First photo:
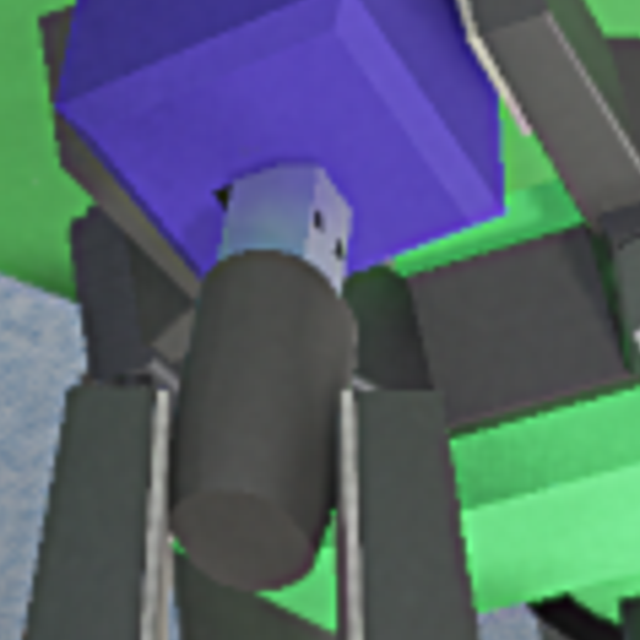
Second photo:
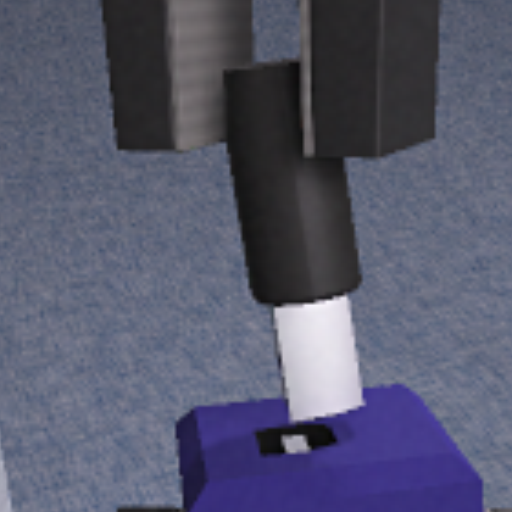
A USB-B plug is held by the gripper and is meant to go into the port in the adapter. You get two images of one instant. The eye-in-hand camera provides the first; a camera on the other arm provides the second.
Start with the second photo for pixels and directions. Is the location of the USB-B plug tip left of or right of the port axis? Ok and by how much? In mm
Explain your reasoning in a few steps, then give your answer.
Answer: Tip at x=323, y=406, port at x=295, y=438
Gap along the axis ≈ 2.3 mm
Pushed straight in, it lands at x=325, y=428
Its miss has a component of 30.5 px right
Scale that way ≈ 10.1 px/mm
Offset = 30.5 / 10.1 = 3.0 mm
So: right, 3.0 mm
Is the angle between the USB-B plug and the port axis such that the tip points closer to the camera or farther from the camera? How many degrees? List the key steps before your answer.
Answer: If it were straight, the USB-B plug would be seen about 73° from end-on
It's seen about 73° from end-on
Its back end leans 73 - 73 = 0°
So: 0 degrees
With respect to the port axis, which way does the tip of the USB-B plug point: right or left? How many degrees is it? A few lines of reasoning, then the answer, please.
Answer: Tip at x=323, y=406
30 mm back along its center line: x=278, y=106
If it were straight, that would be at x=301, y=104
The difference has a component of 23.5 px left
At about 10.57 px/mm, that's 23.5 / 10.57 = 2.2 mm
Its back end leans asin(2.2 / 30) = 4° that way, so its tip points right
So: right, 4 degrees
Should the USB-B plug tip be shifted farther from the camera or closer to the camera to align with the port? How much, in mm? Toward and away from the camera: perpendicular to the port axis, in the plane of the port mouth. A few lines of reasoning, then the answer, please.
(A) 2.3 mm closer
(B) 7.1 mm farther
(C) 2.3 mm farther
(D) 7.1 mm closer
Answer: The second photo: tip at x=323, y=406, port at x=295, y=438
The first photo: tip at x=296, y=199, port at x=275, y=208
Let g be the gap along the axis, d the offset away from the second photo's camera, and s the offset to the right in the second photo
s ≈ 3.0 mm
In the second photo it looks 2.9 mm out along the axis: 0.95 g + 0.32 d = 2.9
In the first photo it looks -0.9 mm out along the axis: 0.68 g - 0.65 d - 0.33 s = -0.9
Solving: g = 2.3 mm, d = 2.3 mm
So: A
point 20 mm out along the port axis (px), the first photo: x=263, y=389
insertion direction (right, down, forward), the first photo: [0.05, -0.64, 0.77]
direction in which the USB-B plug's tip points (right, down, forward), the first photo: [0.12, -0.65, 0.75]
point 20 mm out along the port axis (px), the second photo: x=279, y=238
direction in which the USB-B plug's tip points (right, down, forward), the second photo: [0.14, 0.97, 0.22]
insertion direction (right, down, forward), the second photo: [0.06, 0.97, 0.23]
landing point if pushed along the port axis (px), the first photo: x=297, y=179
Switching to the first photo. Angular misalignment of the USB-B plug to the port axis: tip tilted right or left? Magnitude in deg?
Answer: right, 4 degrees
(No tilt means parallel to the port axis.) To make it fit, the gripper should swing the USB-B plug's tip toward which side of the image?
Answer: Left
